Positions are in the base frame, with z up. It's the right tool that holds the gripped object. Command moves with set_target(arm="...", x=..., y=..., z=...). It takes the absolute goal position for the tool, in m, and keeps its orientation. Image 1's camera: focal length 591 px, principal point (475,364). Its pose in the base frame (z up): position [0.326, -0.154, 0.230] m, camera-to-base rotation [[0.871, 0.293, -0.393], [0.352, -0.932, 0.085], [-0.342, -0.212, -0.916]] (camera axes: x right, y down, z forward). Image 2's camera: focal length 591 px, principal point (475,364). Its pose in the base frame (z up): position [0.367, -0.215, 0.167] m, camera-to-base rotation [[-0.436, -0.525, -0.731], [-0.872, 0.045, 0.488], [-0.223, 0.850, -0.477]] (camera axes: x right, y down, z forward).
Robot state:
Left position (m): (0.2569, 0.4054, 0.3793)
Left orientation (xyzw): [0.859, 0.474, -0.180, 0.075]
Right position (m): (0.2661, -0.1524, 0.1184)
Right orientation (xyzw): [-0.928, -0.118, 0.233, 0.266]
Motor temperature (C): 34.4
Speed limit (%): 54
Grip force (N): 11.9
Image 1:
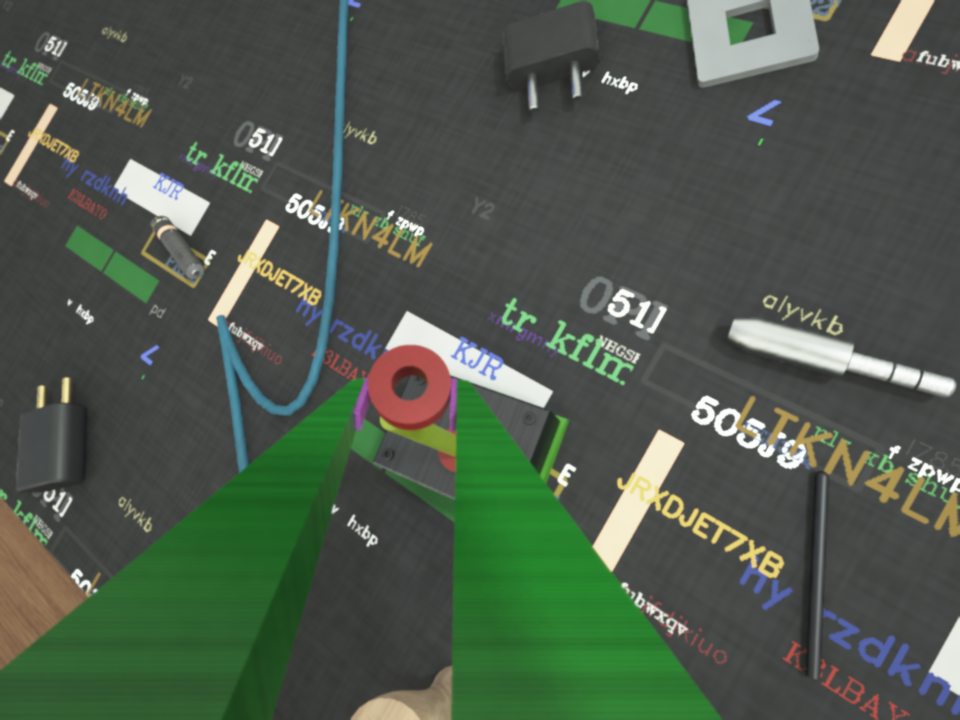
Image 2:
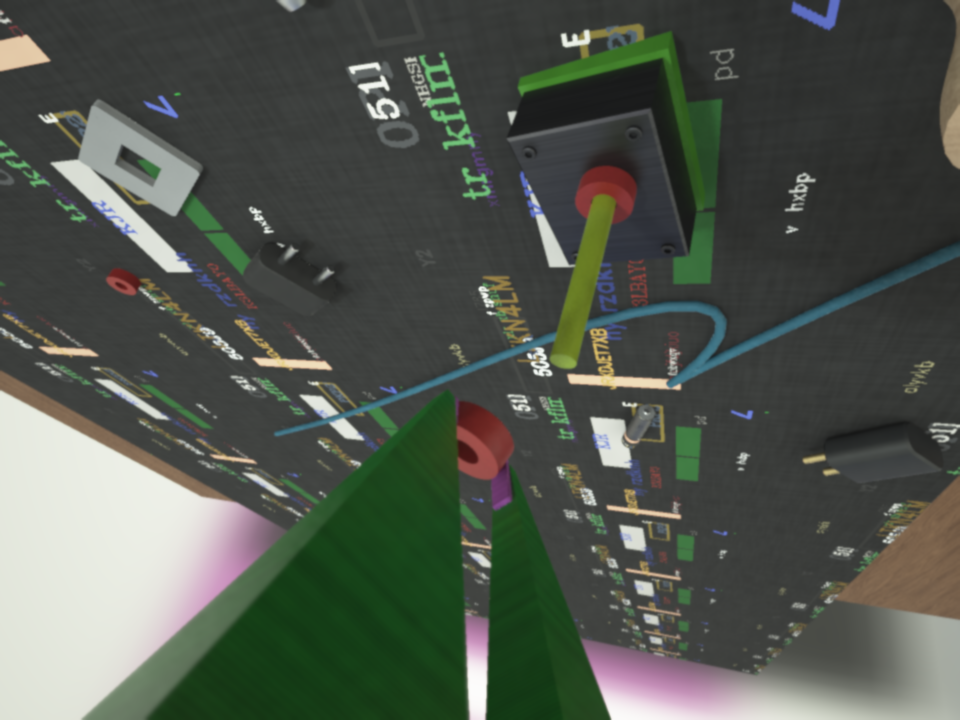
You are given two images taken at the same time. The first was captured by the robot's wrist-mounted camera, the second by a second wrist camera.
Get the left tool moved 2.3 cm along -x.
set_target(arm="left", x=0.2339, y=0.4054, z=0.3793)
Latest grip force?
11.9 N
